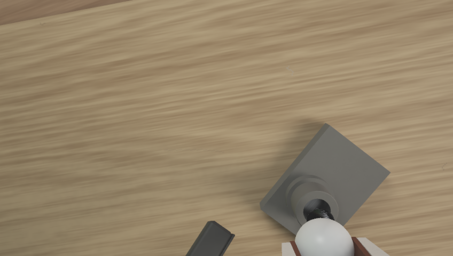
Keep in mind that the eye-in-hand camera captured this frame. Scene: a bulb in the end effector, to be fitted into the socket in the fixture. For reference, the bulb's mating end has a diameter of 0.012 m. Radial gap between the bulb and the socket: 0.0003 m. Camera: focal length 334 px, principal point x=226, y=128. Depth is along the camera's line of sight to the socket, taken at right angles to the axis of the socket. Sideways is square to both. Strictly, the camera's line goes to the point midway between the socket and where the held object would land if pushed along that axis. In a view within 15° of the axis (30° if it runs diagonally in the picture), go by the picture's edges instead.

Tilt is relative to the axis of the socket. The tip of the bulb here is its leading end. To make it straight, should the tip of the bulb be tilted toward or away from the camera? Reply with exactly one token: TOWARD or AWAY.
TOWARD
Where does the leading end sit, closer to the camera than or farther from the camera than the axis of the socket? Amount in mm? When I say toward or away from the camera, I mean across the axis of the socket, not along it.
0.8 mm farther
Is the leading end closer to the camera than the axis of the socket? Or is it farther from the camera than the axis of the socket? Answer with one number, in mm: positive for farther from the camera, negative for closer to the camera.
0.8
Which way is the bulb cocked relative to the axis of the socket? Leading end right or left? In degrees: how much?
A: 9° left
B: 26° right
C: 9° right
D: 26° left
C
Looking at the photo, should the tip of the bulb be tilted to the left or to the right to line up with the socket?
To the left.
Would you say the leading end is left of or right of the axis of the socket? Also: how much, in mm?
0.7 mm left
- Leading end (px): x=320, y=220
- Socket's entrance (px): x=317, y=211
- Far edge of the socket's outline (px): x=323, y=222
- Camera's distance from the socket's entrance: 16.3 cm
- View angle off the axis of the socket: 27°
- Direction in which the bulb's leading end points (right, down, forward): [0.22, -0.12, 0.97]
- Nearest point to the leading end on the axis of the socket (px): x=320, y=218
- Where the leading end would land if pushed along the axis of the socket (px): x=316, y=213
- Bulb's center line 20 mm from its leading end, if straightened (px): x=333, y=243
